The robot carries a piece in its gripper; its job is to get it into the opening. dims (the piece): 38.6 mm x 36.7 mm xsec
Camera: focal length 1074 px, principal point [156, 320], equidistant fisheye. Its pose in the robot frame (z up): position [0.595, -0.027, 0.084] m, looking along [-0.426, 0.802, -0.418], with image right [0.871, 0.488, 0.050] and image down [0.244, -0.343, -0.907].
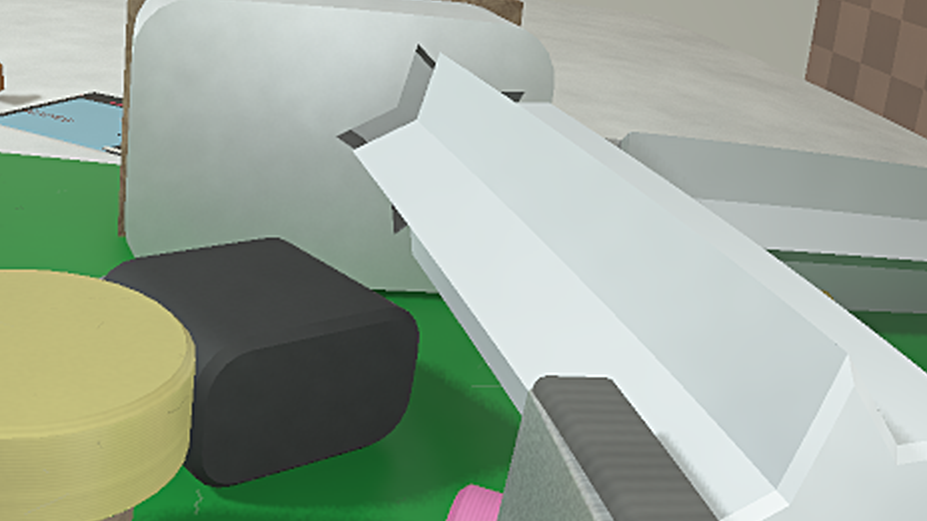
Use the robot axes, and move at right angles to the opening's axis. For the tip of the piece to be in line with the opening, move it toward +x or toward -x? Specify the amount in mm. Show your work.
Move to the right ≈ 0.1 mm, along [0.87, 0.50, 0.05]
Move toward the bottom of the picture ≈ 1.5 mm, along [0.04, 0.02, -1.00]
x: 0.1 × 0.87 + 1.5 × 0.04 = 0.1 mm
=> +x, 0.1 mm
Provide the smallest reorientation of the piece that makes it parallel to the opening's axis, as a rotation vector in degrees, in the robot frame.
[0, 0, -2]
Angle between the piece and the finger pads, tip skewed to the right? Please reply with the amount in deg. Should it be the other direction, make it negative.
-2
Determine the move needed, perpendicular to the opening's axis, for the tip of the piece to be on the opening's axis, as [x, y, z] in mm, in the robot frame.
[0.1, 0.1, -1.5]
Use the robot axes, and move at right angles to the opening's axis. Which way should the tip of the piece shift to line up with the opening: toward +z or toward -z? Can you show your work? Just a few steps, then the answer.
Move to the right ≈ 0.1 mm, along [0.87, 0.50, 0.05]
Move toward the bottom of the picture ≈ 1.5 mm, along [0.04, 0.02, -1.00]
z: 0.1 × 0.05 + 1.5 × -1.0 = -1.5 mm
=> -z
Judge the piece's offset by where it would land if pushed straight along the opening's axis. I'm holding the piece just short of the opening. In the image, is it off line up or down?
up
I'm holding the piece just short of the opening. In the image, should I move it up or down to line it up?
down
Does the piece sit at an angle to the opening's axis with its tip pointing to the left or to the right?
Left
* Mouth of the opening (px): [437, 143]
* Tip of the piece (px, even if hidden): [456, 156]
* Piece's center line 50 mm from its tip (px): [558, 254]
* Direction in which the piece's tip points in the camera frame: [-0.04, -0.42, 0.91]
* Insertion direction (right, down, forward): [-0.01, -0.42, 0.91]
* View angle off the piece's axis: 24 degrees
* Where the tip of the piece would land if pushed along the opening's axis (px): [437, 136]
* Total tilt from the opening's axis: 2 degrees
